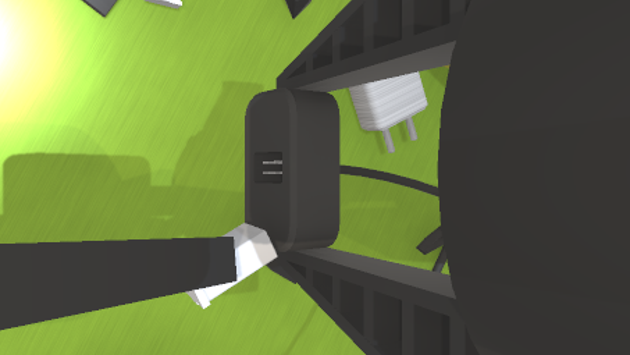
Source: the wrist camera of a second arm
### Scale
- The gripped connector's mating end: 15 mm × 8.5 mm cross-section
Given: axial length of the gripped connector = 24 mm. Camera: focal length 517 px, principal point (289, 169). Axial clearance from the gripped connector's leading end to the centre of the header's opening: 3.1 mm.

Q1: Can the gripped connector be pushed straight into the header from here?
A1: No. Swing the gripped connector's tail end 26.8° up in the image and 10.6° closer to the camera, pivoting on its leading end. Move the gripped connector 19.9 mm up in the image. Then guide it straight in.

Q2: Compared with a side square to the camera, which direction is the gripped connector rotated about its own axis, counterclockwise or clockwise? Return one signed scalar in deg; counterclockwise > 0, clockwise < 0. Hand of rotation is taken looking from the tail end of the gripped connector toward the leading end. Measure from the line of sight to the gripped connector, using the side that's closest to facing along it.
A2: -21.1
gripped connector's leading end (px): (260, 238)
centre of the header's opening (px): (267, 167)
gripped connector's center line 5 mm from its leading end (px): (245, 248)
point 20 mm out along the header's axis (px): (202, 167)
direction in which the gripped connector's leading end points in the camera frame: [0.80, -0.46, 0.39]
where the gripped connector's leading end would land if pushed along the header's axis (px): (270, 238)
